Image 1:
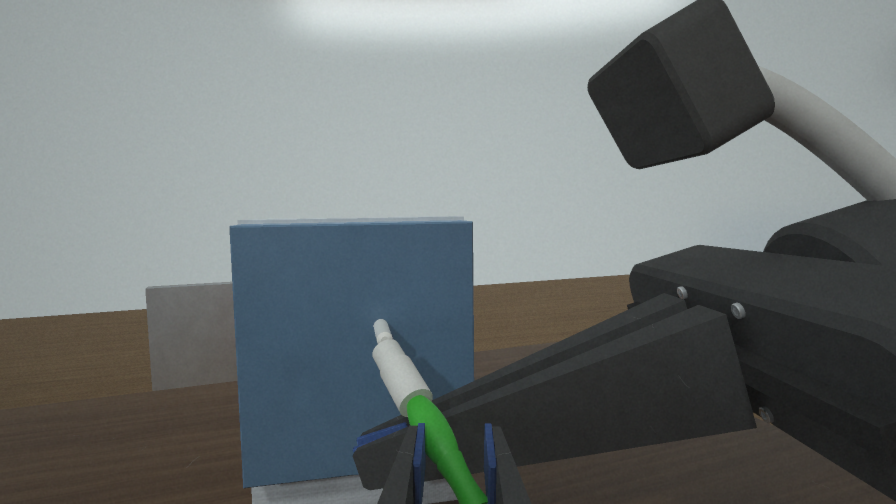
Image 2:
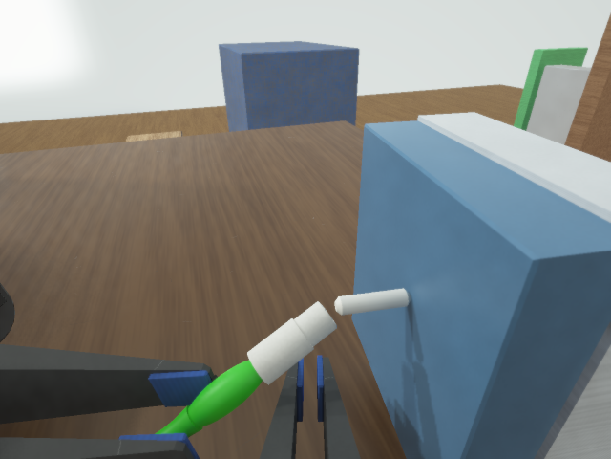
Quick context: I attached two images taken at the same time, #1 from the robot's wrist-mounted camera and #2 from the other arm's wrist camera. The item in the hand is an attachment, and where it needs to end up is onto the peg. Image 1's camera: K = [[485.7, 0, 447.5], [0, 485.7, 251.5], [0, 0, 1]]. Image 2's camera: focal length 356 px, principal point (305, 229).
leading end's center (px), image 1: (385, 350)
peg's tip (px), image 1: (385, 340)
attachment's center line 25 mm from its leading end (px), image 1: (414, 400)
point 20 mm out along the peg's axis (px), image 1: (389, 357)
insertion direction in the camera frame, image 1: [-0.20, -0.09, 0.98]
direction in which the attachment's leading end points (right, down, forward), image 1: [-0.46, -0.47, 0.75]
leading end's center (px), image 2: (327, 314)
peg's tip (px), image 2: (335, 306)
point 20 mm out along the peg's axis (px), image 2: (270, 314)
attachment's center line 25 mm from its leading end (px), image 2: (261, 365)
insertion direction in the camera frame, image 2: [0.99, -0.10, 0.13]
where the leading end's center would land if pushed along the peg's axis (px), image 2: (335, 313)
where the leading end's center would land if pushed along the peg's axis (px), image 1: (385, 348)
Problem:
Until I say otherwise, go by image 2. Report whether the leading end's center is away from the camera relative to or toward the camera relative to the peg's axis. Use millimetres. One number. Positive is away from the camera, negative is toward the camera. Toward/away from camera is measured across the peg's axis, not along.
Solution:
1.9
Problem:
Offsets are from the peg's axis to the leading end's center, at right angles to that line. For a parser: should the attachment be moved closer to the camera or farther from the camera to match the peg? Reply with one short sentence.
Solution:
It should be moved closer to the camera.
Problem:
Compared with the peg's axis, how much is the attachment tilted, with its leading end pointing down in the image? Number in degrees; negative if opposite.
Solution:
-29
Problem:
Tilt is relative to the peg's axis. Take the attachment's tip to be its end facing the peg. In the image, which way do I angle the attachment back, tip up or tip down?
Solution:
Tip down
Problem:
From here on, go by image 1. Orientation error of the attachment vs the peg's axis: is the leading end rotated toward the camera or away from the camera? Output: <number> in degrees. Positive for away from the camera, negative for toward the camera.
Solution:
-28
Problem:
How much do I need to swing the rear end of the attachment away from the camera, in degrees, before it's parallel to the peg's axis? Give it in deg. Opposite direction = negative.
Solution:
-28
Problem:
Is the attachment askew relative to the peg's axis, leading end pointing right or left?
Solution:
left
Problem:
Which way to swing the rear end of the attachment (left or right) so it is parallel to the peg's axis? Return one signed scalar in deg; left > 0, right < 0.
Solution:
10
